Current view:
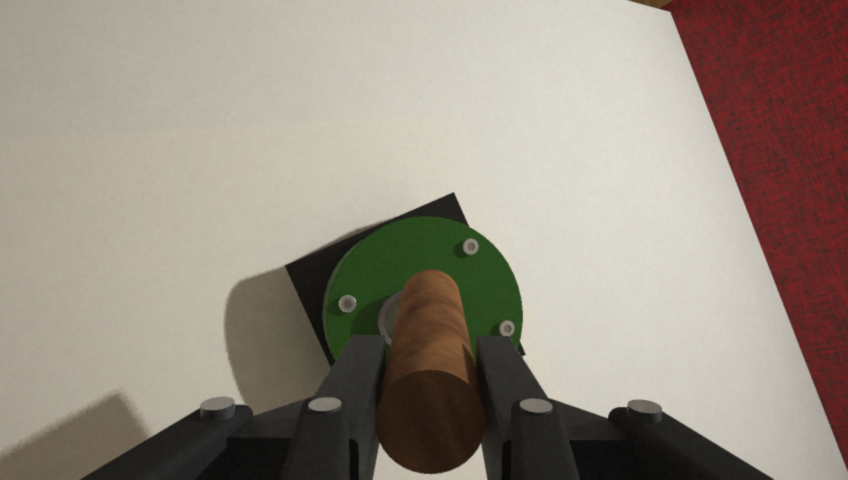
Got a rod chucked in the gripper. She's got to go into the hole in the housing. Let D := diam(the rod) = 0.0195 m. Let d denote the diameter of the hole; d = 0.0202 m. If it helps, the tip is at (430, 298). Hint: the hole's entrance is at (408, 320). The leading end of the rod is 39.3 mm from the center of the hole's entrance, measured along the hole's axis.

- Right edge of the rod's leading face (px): (459, 299)
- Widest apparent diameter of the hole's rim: 51 px
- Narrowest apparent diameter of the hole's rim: 49 px
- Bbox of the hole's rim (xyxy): [384, 295, 433, 346]

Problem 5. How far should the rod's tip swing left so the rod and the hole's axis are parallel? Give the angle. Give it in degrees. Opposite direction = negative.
+13

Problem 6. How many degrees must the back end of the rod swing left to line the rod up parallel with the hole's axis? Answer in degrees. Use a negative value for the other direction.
-13
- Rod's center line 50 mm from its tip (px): (430, 346)

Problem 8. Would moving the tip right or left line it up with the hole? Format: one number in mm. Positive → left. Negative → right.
-0.2
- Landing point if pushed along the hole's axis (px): (408, 295)

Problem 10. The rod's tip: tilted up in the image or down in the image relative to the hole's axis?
Up
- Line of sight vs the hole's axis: 12°

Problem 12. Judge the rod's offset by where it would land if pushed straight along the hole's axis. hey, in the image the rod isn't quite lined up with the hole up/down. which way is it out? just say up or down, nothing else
up
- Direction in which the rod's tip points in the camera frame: [0.01, -0.14, 0.99]
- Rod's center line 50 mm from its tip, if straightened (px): (476, 302)
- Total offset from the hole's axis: 10.0 mm
